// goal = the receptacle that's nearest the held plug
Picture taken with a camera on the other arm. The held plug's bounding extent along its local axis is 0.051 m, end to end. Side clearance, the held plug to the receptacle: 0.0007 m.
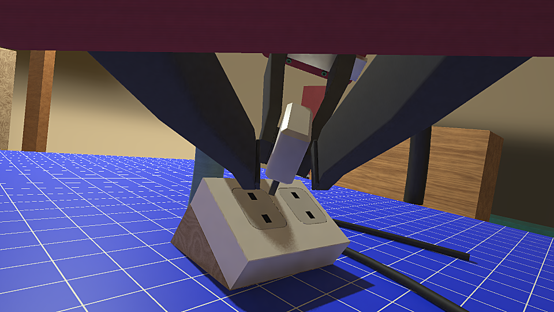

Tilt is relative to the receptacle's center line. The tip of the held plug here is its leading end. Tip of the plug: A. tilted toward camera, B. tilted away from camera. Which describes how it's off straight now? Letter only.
B
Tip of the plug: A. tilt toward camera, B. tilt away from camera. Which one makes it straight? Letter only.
A
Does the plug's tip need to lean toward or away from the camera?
It needs to lean toward the camera.
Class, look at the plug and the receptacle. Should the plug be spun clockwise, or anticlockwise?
anticlockwise
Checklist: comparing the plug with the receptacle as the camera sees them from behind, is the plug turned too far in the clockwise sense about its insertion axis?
Yes
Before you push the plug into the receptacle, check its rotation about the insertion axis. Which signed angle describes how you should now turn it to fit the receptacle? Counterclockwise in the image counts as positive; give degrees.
+39°
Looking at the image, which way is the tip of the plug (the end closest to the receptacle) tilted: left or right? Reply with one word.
right
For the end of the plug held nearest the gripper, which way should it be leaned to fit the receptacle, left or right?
right
